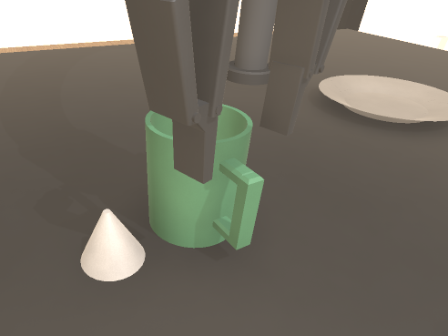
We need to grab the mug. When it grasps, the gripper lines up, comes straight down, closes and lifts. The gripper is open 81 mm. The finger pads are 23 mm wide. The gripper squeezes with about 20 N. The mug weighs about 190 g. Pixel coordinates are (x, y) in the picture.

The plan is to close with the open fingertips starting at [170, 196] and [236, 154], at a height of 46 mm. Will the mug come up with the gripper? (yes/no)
yes
